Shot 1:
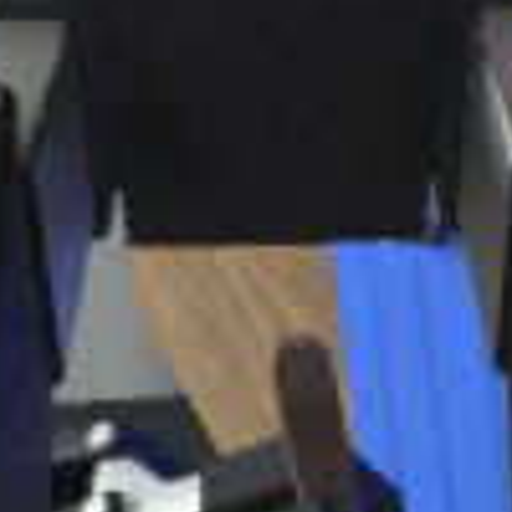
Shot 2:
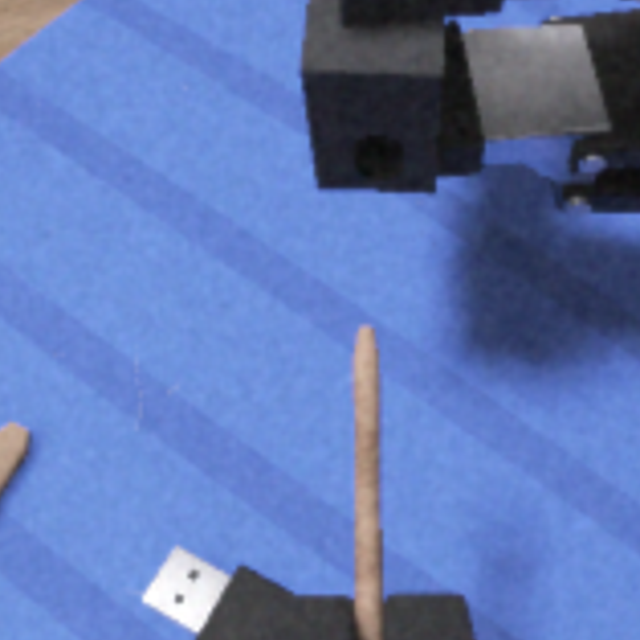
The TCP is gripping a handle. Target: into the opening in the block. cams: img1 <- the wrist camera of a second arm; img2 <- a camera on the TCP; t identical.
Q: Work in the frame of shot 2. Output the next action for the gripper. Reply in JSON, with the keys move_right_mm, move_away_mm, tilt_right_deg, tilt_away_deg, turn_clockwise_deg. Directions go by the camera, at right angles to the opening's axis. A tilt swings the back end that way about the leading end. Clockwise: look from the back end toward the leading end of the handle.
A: {"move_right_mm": 0.2, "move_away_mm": 3.5, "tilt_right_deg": -4, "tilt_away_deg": -7, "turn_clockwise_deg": -2}
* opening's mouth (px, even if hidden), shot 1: (325, 187)
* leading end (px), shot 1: (294, 340)
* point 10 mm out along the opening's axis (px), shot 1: (324, 245)
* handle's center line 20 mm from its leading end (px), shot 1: (314, 430)
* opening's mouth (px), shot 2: (378, 158)
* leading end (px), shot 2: (366, 331)
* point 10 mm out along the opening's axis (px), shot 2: (374, 219)
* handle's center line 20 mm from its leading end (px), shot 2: (368, 486)
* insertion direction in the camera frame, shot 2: [0.06, -0.96, 0.28]
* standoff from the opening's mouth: 0.0284 m
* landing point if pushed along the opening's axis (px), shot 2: (378, 145)
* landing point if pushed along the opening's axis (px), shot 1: (292, 188)
